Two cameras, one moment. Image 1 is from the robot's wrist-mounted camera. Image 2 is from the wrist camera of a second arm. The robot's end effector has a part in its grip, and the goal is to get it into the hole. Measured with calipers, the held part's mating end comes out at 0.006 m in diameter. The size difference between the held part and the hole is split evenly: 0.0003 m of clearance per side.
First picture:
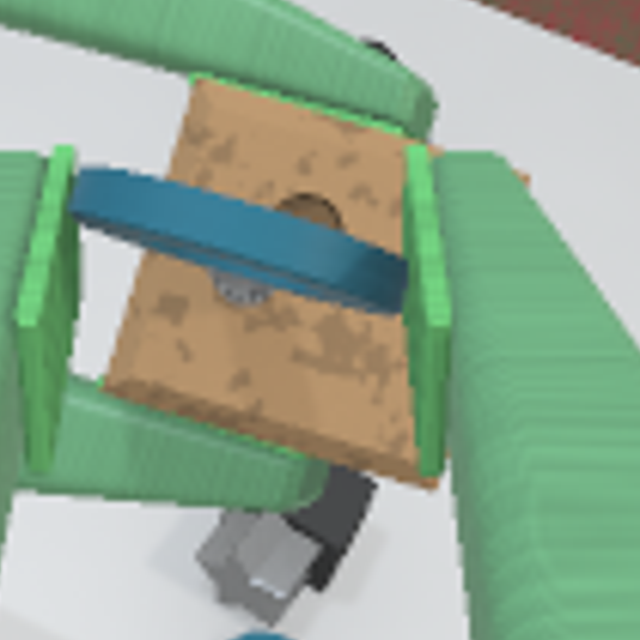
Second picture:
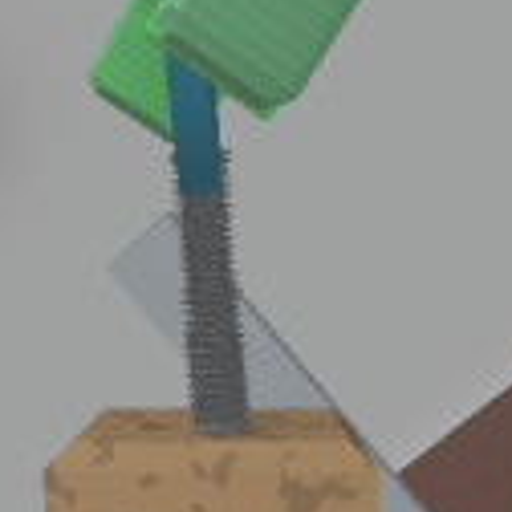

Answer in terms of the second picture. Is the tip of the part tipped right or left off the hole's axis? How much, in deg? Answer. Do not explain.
Right, 4°

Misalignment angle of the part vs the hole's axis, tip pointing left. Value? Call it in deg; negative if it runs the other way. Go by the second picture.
-4

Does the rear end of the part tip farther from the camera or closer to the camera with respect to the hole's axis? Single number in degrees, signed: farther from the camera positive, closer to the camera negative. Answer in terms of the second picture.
-1

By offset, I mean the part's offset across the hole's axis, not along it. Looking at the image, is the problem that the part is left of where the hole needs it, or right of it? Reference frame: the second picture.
It's right of it.

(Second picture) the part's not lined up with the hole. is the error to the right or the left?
to the right

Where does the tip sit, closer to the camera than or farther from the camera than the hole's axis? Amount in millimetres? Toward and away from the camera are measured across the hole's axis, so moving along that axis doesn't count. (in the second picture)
Closer, 4.0 mm

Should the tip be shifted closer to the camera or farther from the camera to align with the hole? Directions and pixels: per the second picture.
Farther
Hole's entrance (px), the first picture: (305, 231)
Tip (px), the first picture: (247, 272)
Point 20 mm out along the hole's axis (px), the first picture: (309, 229)
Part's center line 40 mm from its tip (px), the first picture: (236, 233)
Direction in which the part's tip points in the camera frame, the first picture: [0.03, 0.11, 0.99]
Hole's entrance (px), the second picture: (171, 425)
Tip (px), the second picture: (221, 426)
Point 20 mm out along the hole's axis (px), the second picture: (169, 212)
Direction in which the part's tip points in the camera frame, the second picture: [0.07, 0.97, 0.23]
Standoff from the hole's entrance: 0.4 mm
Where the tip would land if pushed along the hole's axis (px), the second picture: (221, 430)
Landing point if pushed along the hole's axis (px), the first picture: (247, 272)
